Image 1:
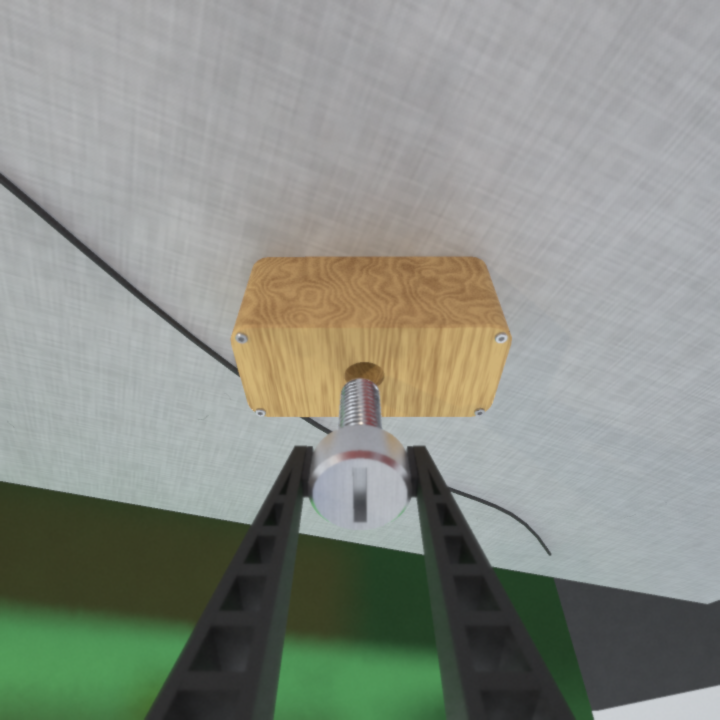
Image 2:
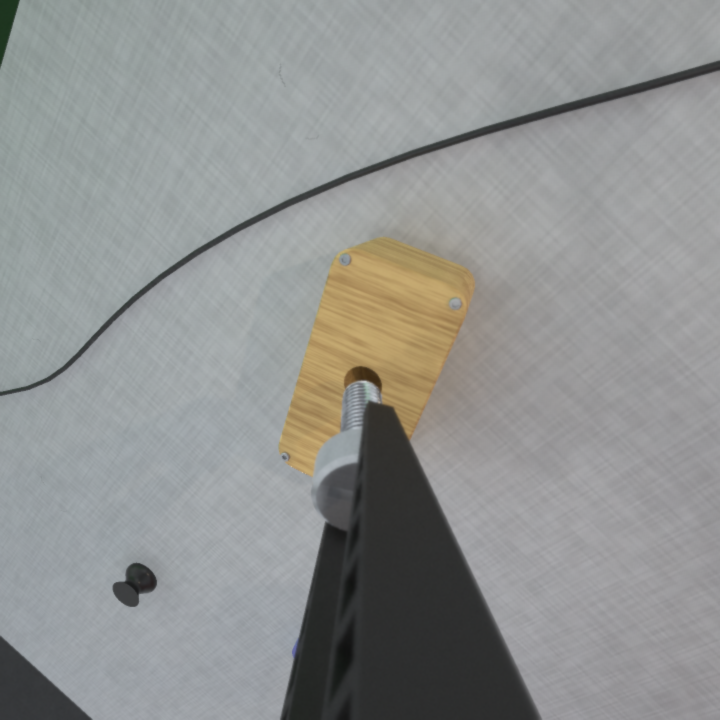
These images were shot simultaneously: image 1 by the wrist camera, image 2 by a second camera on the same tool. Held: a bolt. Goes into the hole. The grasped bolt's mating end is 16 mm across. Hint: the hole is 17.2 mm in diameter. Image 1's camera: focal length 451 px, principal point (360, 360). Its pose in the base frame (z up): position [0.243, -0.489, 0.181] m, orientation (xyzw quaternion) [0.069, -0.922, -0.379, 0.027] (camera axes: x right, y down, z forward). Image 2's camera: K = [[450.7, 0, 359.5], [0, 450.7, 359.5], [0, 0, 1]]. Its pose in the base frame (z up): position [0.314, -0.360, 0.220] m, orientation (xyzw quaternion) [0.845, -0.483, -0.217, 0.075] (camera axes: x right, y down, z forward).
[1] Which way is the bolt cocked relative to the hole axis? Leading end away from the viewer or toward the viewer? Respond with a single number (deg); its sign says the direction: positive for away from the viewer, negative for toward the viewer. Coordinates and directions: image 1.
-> 18
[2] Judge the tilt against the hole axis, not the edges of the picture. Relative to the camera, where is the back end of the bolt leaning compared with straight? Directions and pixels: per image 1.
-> Toward the camera
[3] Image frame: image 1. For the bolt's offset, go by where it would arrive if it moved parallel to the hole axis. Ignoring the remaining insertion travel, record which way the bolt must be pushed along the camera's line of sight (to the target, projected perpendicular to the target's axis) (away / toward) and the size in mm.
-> Away, 3.2 mm
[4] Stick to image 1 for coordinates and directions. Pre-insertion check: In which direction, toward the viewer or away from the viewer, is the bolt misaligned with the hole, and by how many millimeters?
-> Toward the viewer, 3.2 mm
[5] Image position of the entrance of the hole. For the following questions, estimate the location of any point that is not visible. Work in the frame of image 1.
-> (364, 376)
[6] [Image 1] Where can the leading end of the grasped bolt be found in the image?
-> (359, 394)
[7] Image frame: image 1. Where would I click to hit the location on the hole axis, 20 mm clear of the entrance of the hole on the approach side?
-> (364, 413)
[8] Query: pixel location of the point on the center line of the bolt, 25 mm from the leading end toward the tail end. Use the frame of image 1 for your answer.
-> (359, 431)
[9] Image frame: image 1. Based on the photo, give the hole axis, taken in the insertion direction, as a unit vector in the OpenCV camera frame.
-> [0.00, -0.70, 0.71]
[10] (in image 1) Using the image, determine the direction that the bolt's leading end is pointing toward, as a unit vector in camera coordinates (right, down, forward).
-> [0.00, -0.45, 0.89]
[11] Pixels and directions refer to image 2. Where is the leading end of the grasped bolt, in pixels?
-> (362, 396)
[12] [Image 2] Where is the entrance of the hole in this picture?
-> (362, 384)
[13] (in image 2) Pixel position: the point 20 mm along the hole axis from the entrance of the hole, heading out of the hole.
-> (348, 404)
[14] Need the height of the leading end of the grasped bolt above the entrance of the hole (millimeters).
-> 13.0
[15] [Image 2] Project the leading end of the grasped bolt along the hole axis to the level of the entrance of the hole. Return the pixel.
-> (371, 384)
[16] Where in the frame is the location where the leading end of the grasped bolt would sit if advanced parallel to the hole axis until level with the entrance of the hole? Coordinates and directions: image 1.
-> (360, 370)
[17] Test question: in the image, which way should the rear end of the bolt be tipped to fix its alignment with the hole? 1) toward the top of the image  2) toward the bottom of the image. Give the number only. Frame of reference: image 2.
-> 1
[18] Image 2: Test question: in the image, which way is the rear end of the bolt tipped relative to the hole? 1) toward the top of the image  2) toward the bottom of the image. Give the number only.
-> 2
